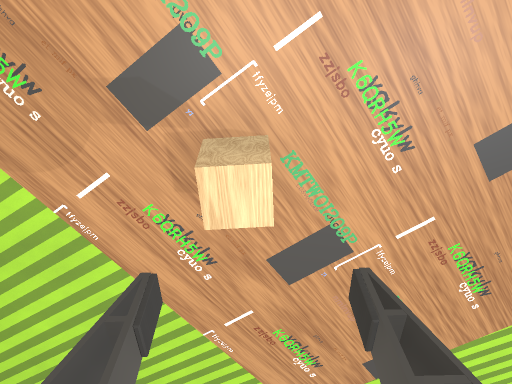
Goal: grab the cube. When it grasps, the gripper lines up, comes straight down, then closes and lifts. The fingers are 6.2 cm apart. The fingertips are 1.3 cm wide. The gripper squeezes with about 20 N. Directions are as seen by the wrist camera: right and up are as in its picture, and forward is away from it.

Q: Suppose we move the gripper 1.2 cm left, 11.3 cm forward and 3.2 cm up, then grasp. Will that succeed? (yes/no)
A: yes

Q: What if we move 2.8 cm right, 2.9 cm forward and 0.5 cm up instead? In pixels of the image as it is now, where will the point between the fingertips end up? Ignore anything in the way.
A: (323, 254)

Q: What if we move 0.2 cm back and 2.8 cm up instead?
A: (255, 200)

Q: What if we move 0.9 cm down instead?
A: (255, 312)

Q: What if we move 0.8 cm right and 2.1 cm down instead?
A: (281, 349)

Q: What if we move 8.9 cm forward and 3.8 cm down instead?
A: (255, 310)

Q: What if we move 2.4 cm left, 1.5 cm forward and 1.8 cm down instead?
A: (191, 324)

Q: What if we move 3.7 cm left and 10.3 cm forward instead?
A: (196, 241)
